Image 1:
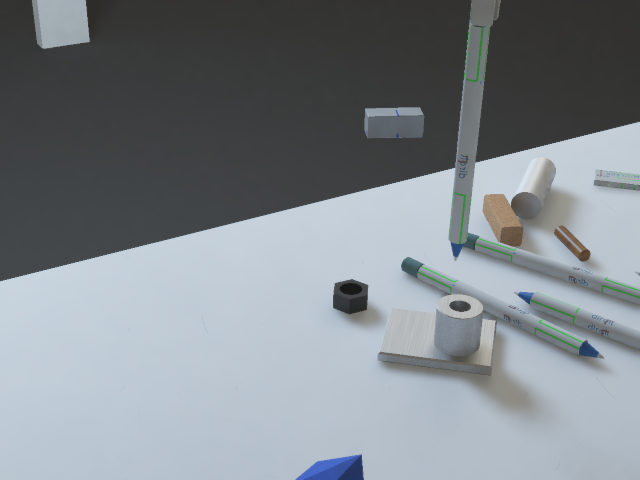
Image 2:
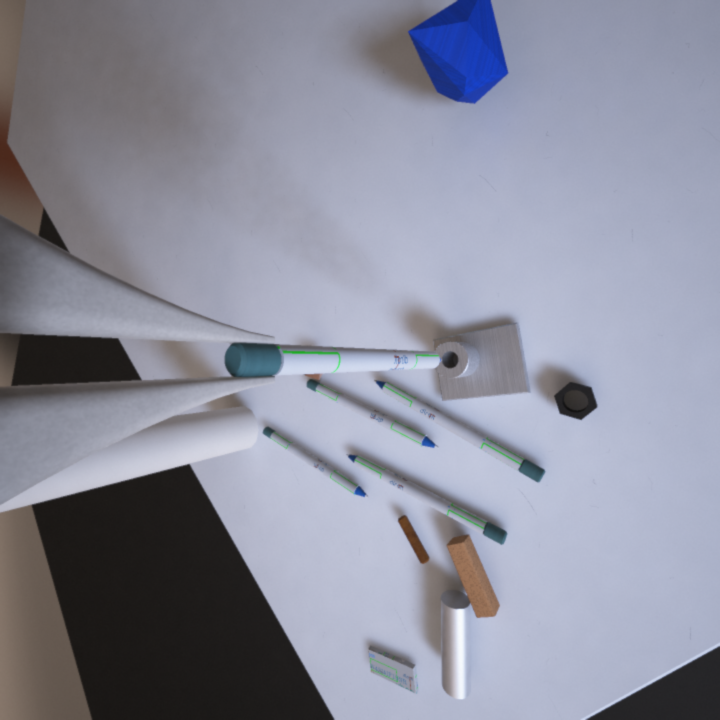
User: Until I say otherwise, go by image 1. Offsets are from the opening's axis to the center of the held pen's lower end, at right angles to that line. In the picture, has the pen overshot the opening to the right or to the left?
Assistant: It has overshot to the left.
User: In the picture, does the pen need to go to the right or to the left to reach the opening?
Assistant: It needs to go to the right.
